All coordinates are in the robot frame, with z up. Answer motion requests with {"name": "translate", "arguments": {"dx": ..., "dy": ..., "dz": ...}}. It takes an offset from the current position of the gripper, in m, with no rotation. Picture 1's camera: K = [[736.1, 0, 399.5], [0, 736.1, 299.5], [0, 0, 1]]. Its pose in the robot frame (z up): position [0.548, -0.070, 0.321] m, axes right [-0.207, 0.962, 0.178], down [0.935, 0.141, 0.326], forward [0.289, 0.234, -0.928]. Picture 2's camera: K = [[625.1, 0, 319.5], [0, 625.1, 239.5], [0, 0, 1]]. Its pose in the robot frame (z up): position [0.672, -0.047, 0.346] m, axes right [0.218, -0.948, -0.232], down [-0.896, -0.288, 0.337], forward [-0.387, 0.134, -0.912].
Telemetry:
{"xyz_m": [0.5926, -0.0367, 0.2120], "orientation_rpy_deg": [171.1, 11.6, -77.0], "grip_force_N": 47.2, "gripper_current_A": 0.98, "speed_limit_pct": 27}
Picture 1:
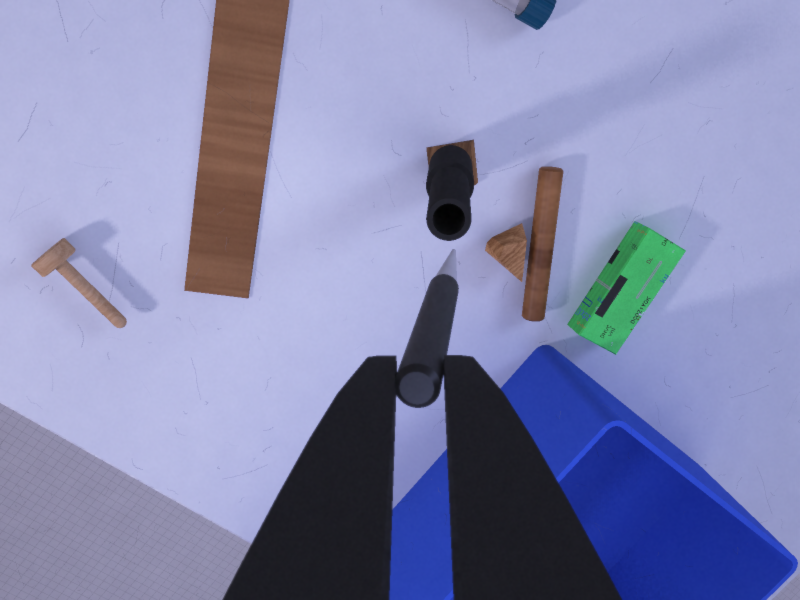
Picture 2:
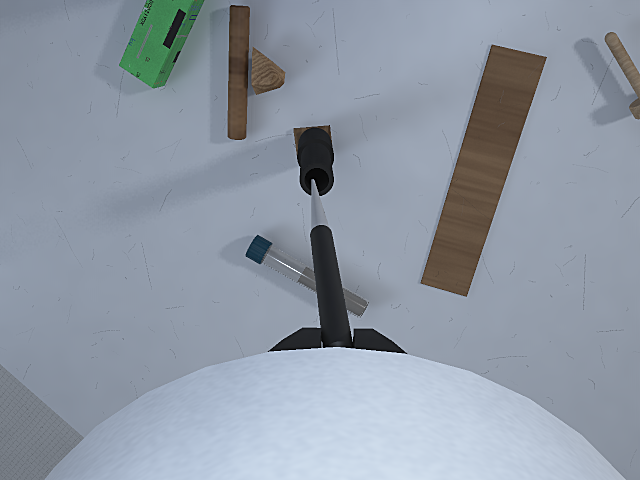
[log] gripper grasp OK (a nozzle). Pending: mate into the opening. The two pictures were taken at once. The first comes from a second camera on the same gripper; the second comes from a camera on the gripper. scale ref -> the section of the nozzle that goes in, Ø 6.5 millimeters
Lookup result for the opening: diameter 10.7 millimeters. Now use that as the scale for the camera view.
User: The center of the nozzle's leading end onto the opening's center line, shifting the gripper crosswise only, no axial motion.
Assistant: {"name": "translate", "arguments": {"dx": -0.0040, "dy": -0.0027, "dz": -0.0003}}
